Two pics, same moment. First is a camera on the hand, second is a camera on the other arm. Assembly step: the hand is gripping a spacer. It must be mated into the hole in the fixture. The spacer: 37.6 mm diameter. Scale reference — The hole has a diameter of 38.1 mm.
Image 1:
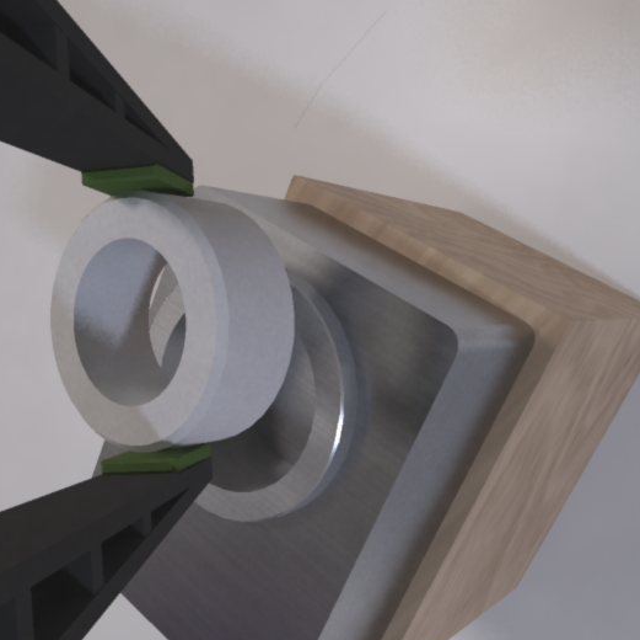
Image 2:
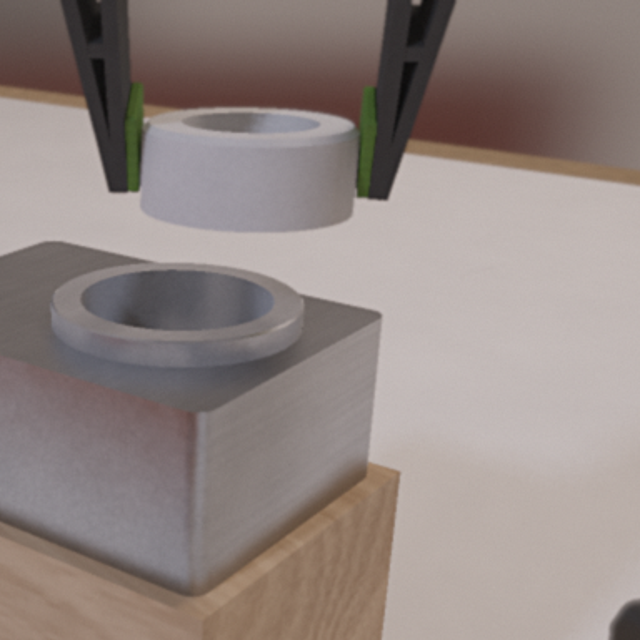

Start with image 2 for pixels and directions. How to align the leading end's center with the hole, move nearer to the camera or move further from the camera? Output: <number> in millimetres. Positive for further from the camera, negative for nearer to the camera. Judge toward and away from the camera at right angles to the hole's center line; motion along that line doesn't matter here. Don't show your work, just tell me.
13
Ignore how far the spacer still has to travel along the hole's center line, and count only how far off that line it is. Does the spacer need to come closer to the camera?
No.
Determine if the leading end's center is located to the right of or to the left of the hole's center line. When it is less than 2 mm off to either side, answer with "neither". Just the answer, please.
Right
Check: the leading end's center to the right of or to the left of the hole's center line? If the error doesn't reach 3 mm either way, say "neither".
Right
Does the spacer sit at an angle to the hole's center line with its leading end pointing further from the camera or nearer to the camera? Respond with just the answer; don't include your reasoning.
Nearer
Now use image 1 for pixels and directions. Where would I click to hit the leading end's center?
[200, 321]
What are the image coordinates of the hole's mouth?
[232, 392]
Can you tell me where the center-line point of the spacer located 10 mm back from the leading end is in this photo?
[152, 322]
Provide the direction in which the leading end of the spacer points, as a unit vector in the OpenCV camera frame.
[0.59, -0.06, 0.81]
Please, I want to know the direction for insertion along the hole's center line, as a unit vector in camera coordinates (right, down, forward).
[0.56, -0.06, 0.83]
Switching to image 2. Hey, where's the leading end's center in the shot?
[245, 208]
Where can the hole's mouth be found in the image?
[176, 298]
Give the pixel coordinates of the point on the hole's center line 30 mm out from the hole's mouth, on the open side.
[180, 144]
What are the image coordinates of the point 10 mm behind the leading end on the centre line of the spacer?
[248, 151]
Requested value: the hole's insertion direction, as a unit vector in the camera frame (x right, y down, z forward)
[0.01, 0.90, 0.43]
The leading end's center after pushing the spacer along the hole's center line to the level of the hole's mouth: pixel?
[240, 322]
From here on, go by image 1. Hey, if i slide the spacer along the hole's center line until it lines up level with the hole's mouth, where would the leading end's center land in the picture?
[282, 320]
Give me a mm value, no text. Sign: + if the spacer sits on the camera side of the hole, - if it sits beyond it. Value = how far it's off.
13
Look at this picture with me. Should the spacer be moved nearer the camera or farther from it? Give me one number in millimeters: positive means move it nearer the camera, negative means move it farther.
-13 mm
